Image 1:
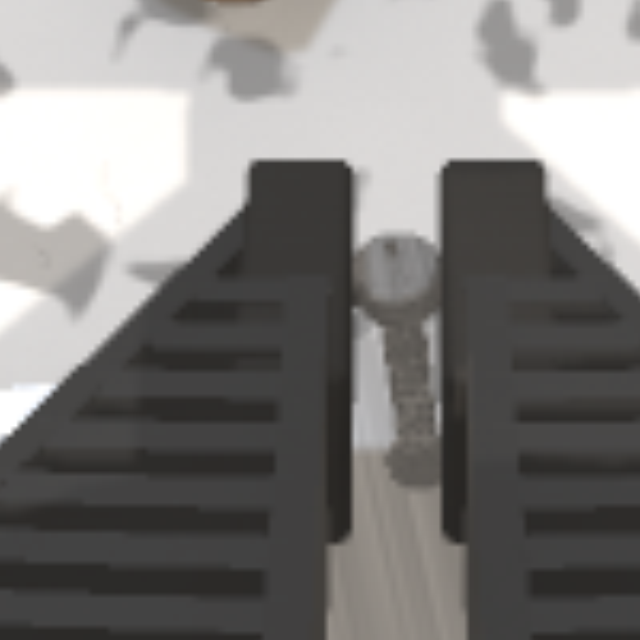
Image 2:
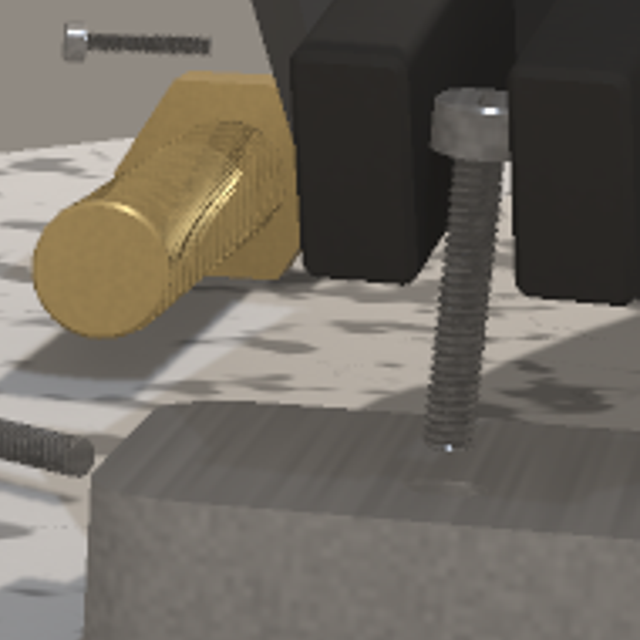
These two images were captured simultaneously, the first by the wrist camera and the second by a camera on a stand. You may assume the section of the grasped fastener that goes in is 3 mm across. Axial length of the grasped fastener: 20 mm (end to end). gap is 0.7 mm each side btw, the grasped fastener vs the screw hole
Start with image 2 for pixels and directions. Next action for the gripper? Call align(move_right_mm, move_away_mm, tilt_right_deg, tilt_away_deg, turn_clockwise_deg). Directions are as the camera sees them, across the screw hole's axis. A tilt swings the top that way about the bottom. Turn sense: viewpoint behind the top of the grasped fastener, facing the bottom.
align(0.0, 0.7, -3, 6, 0)

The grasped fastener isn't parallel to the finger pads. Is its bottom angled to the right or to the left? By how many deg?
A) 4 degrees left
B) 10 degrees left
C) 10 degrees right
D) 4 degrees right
A
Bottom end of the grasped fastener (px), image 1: [417, 435]
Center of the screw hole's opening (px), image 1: [419, 460]
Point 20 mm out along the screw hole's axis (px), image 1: [422, 321]
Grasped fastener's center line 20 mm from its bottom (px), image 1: [395, 268]
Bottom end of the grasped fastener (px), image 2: [447, 445]
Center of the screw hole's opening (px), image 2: [445, 488]
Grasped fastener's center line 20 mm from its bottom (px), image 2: [486, 105]
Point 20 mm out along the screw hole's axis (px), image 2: [466, 143]
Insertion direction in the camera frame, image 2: [-0.02, 0.99, 0.16]
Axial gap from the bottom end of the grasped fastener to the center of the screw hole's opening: 0.003 m
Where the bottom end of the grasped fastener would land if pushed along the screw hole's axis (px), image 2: [444, 490]
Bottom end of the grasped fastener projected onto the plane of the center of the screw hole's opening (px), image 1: [417, 451]
